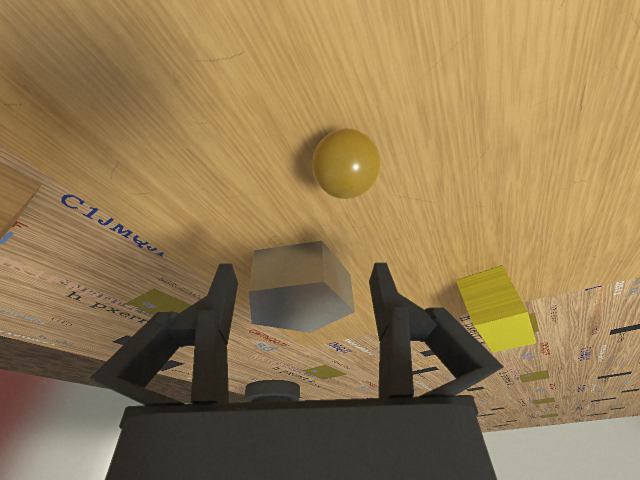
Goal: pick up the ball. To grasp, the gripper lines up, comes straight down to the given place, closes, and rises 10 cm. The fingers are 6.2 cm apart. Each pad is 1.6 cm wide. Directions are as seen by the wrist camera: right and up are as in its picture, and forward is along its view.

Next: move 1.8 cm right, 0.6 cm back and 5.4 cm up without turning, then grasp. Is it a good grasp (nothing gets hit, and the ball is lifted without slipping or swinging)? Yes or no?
Yes

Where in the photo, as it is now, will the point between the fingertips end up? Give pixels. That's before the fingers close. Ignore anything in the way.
(343, 149)

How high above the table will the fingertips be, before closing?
1.7 cm

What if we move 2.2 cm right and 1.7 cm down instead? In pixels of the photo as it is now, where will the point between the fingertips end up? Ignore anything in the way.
(351, 311)

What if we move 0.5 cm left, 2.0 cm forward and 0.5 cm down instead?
(297, 278)
